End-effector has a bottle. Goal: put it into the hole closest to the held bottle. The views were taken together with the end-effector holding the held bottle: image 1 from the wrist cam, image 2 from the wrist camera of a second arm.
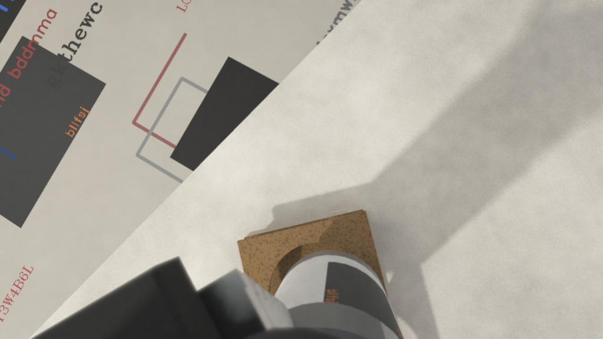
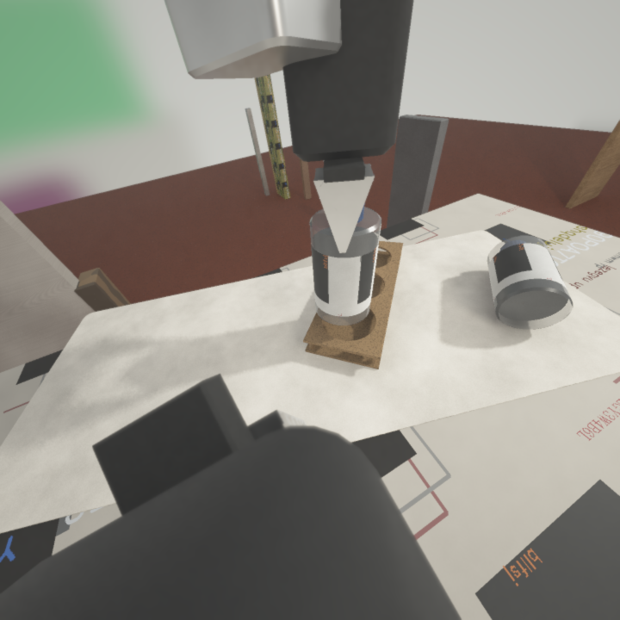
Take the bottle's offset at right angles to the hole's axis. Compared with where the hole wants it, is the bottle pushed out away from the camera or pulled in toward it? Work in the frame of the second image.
Pushed out
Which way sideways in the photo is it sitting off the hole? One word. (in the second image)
left
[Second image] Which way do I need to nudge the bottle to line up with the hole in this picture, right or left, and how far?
Right, 5.8 mm
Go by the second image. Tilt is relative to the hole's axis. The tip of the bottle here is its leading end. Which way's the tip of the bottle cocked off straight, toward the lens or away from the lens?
Toward
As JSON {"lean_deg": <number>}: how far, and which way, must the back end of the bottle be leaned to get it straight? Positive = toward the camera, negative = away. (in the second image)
{"lean_deg": 2}
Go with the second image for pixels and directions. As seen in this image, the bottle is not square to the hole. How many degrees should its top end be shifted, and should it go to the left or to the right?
3 degrees, to the left
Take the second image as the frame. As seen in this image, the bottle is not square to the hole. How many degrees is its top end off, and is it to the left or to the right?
3 degrees, to the right
